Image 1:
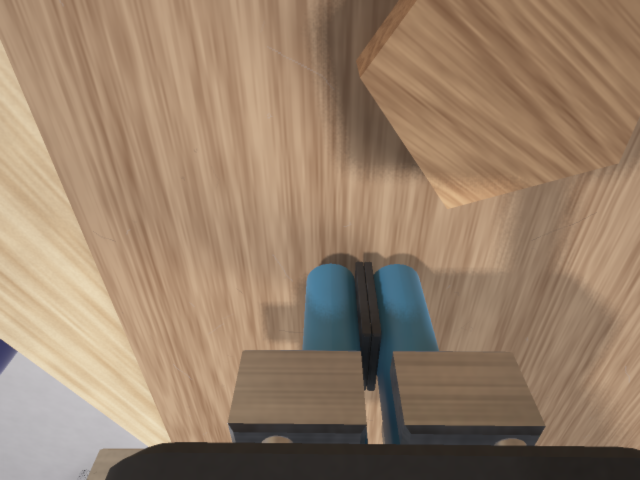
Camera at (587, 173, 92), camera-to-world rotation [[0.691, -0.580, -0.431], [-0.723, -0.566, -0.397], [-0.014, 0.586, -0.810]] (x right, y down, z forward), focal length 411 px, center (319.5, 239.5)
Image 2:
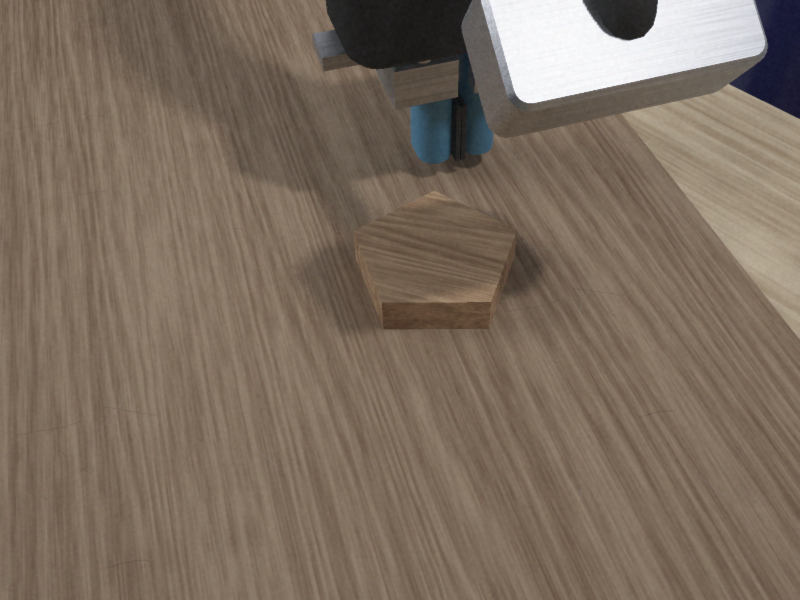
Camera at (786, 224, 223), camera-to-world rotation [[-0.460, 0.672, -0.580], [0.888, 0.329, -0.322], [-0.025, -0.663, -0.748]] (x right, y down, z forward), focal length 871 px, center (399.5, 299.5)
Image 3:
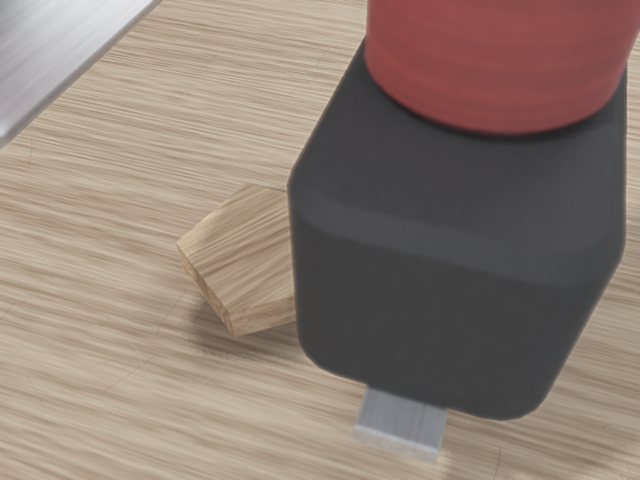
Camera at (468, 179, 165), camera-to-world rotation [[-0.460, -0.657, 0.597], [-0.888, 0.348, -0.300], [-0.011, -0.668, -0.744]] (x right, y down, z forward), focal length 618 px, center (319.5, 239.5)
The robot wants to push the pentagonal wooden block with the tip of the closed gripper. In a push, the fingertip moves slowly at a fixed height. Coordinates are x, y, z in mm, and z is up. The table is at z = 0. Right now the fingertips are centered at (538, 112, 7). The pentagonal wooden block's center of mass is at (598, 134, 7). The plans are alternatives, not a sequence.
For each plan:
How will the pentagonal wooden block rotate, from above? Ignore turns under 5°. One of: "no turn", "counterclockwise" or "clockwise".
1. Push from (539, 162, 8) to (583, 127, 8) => counterclockwise
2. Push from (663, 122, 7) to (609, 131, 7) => no turn
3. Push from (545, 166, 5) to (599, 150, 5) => clockwise
